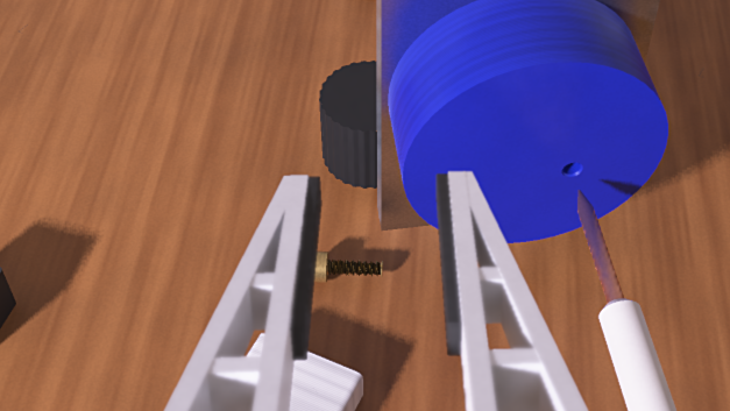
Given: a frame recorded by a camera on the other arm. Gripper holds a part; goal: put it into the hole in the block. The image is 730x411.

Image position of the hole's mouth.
(572, 169)
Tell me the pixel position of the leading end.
(579, 190)
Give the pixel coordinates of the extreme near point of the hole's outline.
(570, 164)
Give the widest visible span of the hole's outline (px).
18 px
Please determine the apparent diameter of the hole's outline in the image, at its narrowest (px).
11 px
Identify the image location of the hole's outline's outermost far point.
(574, 175)
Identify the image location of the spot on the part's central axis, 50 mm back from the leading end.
(632, 349)
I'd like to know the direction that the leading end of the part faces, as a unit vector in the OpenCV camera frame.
[-0.17, -0.71, 0.68]
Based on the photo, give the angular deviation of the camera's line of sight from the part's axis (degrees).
54°
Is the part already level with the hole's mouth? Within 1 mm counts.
No
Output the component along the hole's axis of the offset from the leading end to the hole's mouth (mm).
7.2 mm
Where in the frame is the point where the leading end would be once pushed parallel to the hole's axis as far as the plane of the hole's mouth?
(572, 170)
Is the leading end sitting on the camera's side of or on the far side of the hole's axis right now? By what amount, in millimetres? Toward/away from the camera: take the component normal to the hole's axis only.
Far side, 0.2 mm
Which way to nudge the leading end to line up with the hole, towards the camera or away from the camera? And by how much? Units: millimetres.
Towards, 0.2 mm
